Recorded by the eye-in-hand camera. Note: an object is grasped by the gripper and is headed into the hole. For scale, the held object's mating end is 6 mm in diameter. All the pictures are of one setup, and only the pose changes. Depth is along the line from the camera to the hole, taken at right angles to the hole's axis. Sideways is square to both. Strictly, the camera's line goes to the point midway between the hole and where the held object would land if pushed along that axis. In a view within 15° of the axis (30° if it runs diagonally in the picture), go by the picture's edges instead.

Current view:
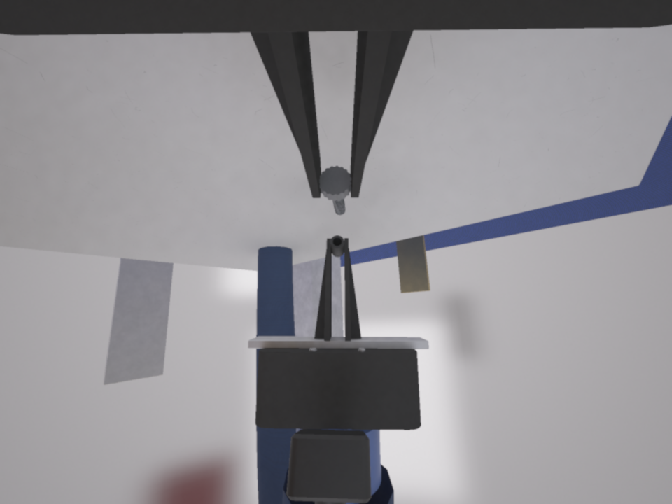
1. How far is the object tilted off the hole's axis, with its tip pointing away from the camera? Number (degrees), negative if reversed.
1.3
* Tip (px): (340, 210)
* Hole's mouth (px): (337, 241)
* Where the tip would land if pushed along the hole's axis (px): (341, 245)

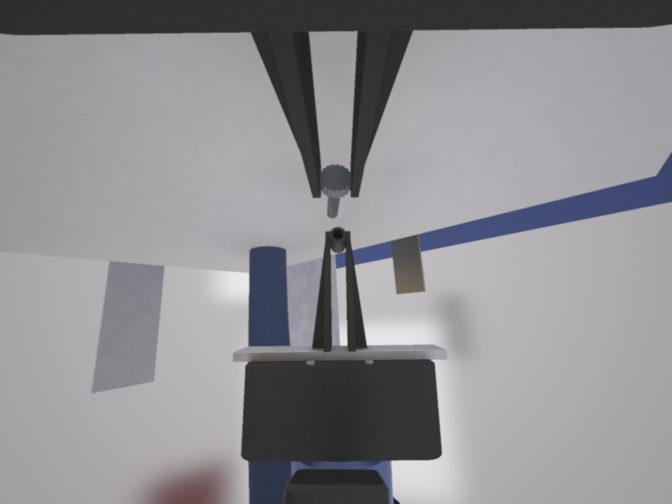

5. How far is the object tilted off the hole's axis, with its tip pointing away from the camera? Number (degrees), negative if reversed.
-4.6
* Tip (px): (332, 214)
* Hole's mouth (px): (337, 234)
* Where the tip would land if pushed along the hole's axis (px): (333, 234)

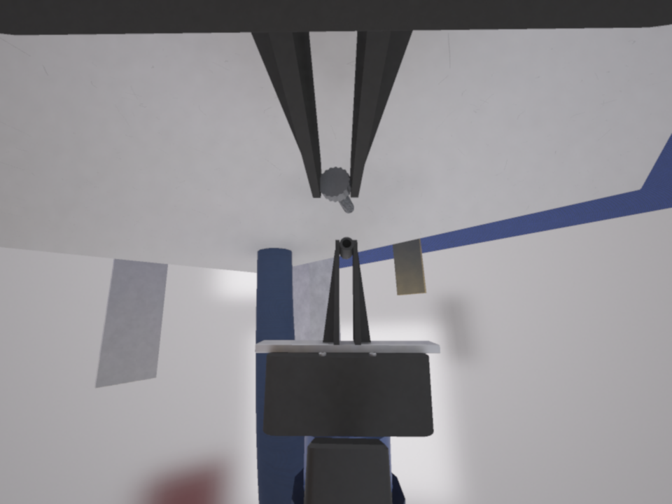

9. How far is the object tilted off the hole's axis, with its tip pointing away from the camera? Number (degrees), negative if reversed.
5.5
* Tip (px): (349, 208)
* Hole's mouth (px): (346, 243)
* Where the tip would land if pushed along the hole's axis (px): (346, 243)

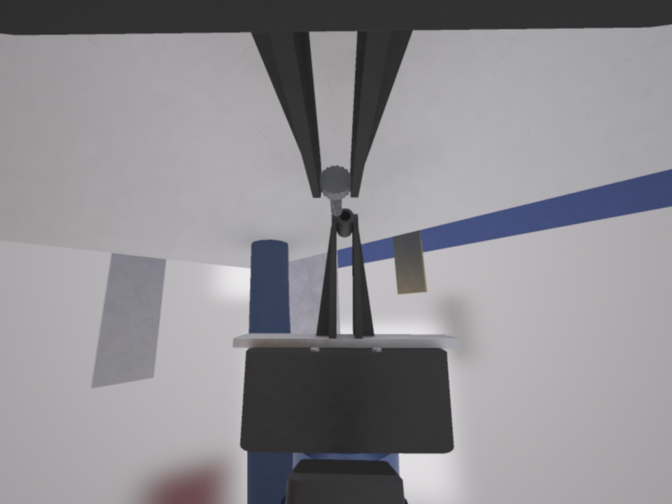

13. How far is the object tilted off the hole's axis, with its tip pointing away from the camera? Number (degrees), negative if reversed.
0.0
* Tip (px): (336, 211)
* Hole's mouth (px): (345, 215)
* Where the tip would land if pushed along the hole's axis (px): (336, 224)

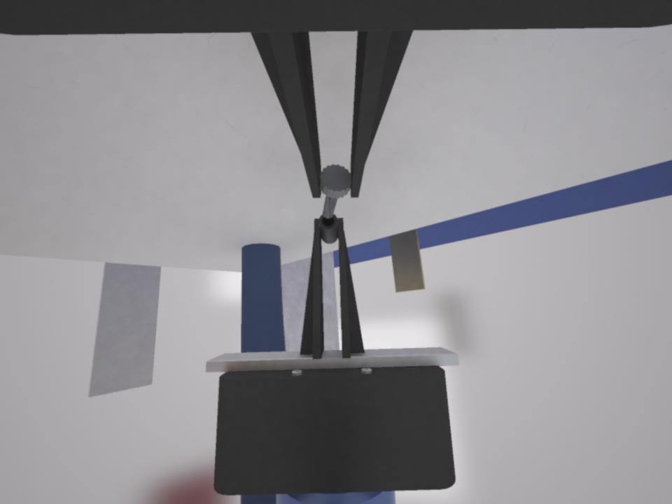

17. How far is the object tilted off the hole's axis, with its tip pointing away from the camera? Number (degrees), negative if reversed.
-3.7
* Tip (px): (327, 213)
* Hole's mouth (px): (328, 220)
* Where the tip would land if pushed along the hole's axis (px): (328, 217)

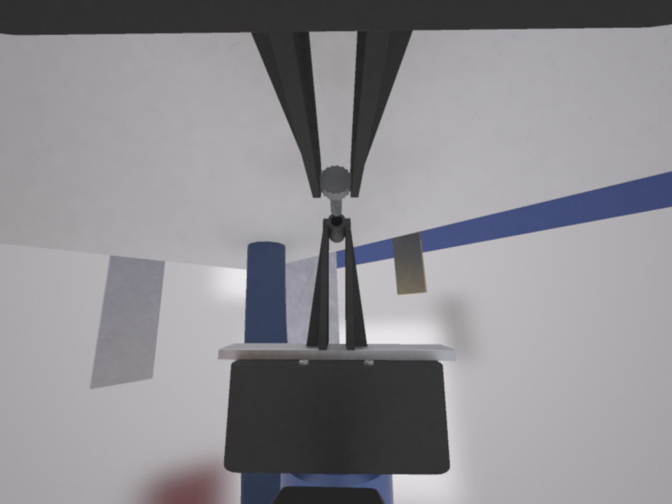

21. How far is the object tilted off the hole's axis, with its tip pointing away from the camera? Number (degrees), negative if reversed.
0.0
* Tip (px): (336, 211)
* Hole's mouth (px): (336, 220)
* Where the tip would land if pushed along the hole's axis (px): (336, 220)

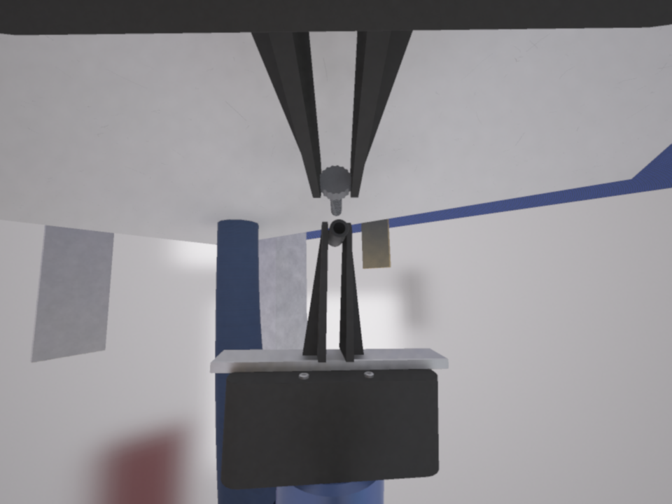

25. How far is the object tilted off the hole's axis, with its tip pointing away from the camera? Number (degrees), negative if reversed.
-3.1
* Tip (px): (336, 211)
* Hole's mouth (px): (339, 228)
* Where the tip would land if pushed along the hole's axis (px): (335, 214)

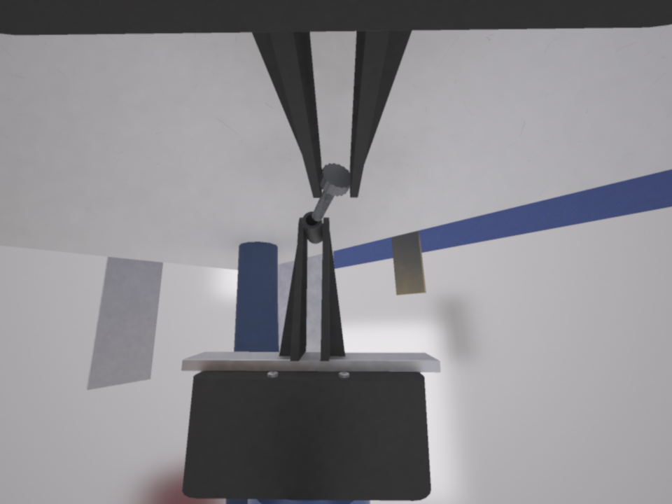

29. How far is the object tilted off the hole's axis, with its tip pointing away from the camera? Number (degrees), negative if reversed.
-7.8
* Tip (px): (317, 216)
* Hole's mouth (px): (311, 220)
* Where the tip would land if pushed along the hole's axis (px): (317, 219)
